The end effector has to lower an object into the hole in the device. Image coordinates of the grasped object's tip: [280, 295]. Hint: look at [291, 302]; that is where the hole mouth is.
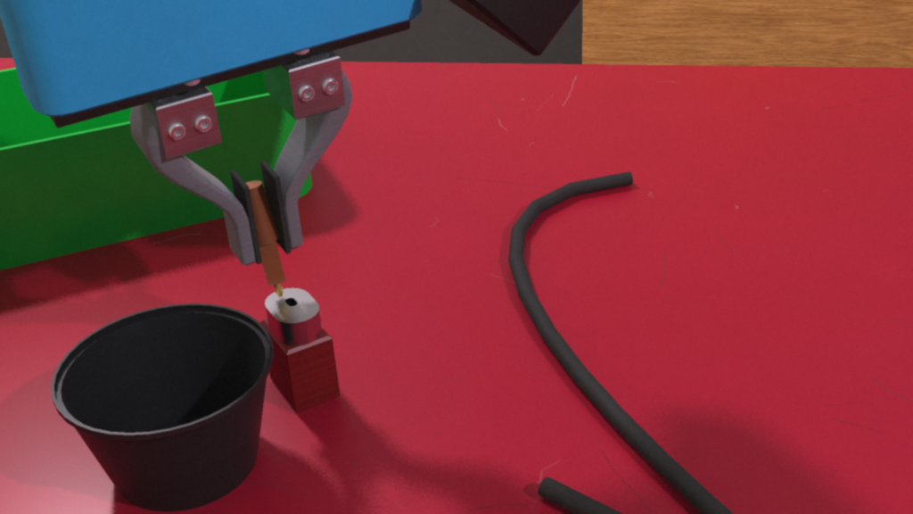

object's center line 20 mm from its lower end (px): [266, 242]
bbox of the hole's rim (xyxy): [285, 297, 297, 306]

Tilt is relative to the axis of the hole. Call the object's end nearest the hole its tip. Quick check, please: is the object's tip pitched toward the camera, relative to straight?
Yes

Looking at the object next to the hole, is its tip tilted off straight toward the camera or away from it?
Its tip is tilted off toward the camera.
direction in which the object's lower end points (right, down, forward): [0.17, 0.90, 0.40]

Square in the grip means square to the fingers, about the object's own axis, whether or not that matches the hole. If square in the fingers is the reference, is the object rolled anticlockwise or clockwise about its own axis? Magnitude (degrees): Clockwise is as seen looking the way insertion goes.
Can't tell exactly from this view: probably between 19° clockwise and 11° anticlockwise. I'd look again from closer, or from another side.

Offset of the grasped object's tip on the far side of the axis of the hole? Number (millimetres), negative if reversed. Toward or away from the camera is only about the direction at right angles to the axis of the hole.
2.9

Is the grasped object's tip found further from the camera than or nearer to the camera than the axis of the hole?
further
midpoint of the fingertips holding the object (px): [267, 250]

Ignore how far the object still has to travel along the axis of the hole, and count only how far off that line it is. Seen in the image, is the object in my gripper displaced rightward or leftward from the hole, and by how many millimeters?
Leftward, 3.3 mm

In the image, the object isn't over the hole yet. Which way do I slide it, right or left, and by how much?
Right, 3.3 mm
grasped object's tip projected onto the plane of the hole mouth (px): [280, 299]

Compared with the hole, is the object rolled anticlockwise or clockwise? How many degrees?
Hard to tell from this view: somewhere between 19° clockwise and 11° anticlockwise. I'd look again from closer, or from another side.

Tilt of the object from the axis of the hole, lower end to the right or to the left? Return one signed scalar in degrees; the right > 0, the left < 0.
5
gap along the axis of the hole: 1.6 mm
